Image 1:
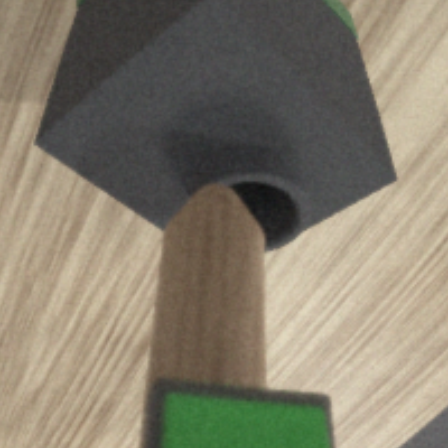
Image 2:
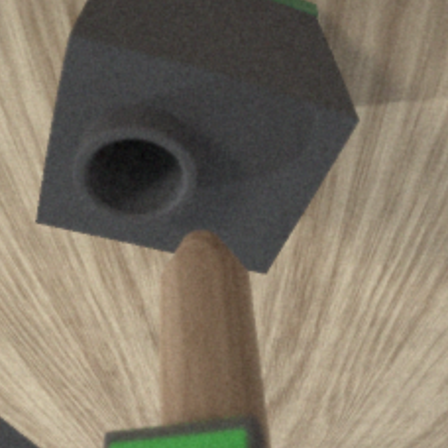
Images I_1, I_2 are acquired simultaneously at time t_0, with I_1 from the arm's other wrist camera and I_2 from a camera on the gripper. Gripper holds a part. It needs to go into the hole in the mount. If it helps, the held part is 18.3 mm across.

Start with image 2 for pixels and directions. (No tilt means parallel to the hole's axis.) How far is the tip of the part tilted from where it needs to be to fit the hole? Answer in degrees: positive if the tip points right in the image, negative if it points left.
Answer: -3°
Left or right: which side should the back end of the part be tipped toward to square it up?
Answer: Left
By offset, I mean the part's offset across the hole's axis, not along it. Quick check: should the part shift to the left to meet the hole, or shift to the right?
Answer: It should shift to the left.
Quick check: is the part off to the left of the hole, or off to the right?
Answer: It's off to the right.
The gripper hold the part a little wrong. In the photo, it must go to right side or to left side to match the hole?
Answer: Left side
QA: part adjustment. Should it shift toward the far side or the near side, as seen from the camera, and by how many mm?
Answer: Near side, 8.5 mm
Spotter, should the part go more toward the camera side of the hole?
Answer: Yes
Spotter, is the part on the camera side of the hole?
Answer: No
